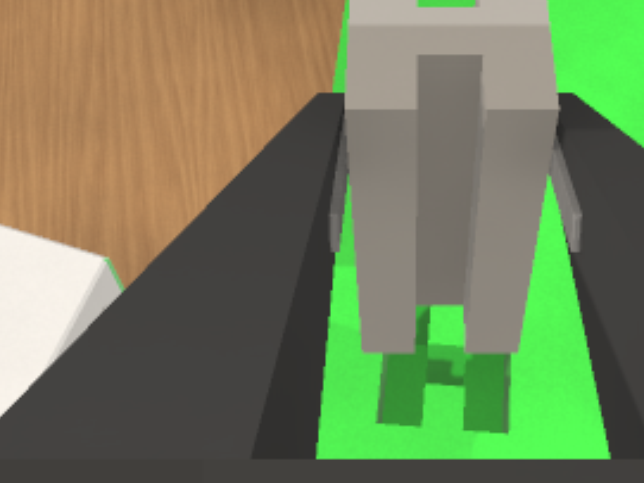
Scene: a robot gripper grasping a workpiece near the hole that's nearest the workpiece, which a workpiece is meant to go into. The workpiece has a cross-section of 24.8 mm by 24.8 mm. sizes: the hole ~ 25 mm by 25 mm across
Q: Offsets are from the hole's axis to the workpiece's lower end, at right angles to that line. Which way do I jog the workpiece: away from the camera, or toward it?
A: away
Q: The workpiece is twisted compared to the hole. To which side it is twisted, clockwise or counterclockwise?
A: Counterclockwise
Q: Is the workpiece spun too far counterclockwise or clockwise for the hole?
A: Counterclockwise
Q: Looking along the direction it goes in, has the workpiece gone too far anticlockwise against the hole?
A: Yes
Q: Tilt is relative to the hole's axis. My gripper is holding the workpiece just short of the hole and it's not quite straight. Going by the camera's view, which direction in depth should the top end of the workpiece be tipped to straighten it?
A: Toward the camera
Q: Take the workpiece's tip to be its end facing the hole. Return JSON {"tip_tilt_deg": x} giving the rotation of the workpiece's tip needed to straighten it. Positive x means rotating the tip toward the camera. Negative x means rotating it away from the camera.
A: {"tip_tilt_deg": -4}
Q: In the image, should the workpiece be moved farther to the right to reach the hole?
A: Yes
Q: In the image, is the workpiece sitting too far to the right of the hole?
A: No
